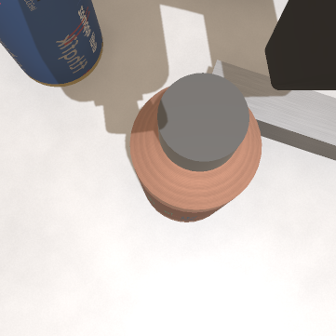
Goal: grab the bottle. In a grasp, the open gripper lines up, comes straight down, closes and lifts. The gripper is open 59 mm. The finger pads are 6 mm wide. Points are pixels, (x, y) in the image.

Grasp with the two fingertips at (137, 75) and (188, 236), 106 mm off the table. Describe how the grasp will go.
It slips out as the fingers close.
